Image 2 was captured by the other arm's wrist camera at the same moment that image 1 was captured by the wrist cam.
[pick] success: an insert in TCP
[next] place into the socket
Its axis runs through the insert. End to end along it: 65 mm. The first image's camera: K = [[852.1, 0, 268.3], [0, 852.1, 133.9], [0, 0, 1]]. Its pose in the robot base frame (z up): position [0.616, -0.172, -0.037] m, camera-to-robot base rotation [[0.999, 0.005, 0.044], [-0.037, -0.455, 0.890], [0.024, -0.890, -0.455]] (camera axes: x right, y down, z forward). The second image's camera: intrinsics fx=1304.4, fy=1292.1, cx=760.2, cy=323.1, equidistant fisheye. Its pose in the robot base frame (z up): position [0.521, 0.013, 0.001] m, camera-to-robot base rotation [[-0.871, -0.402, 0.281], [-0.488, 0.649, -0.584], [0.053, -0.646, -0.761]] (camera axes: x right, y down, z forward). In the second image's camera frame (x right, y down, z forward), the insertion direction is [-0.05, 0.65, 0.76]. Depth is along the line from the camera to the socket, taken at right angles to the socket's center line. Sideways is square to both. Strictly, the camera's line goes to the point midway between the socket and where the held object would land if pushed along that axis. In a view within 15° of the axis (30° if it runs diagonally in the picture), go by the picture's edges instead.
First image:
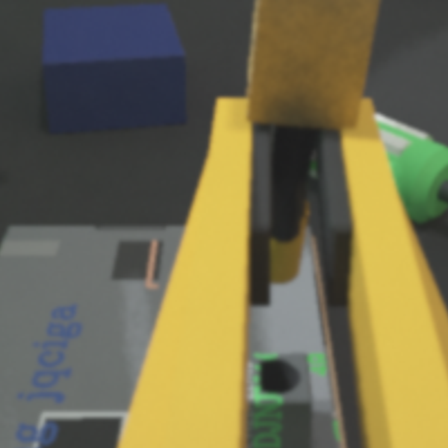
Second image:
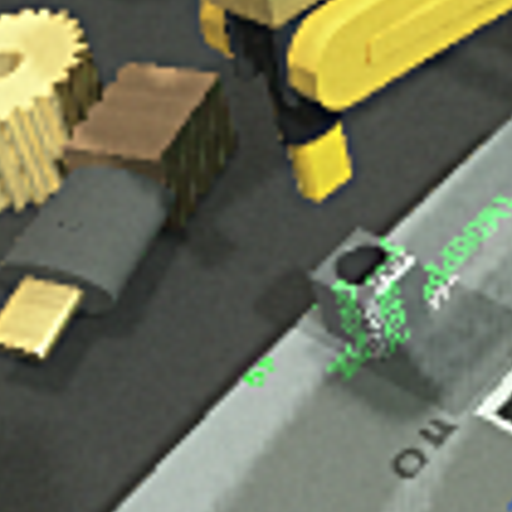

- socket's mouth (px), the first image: x=275, y=375
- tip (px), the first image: x=276, y=269
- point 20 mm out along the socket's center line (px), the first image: x=278, y=272
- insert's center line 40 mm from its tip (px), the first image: x=309, y=28
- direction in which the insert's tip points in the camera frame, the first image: [-0.10, 0.85, 0.51]
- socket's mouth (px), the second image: x=362, y=263
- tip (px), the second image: x=325, y=183
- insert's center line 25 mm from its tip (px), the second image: x=289, y=19
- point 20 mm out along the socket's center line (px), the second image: x=337, y=160
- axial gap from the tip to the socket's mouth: 18 mm
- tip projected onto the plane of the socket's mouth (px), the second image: x=349, y=277
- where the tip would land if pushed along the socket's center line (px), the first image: x=273, y=362

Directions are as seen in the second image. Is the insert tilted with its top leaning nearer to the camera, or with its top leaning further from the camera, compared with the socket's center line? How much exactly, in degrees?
further, 6°

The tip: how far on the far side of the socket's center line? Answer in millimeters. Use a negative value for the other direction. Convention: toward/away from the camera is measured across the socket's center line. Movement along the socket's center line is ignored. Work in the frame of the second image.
-2

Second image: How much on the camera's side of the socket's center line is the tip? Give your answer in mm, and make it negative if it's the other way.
2

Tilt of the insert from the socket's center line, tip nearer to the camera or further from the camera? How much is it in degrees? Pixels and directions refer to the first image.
further, 4°

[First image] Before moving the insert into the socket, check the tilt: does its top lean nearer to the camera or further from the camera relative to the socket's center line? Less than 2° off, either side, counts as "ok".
nearer
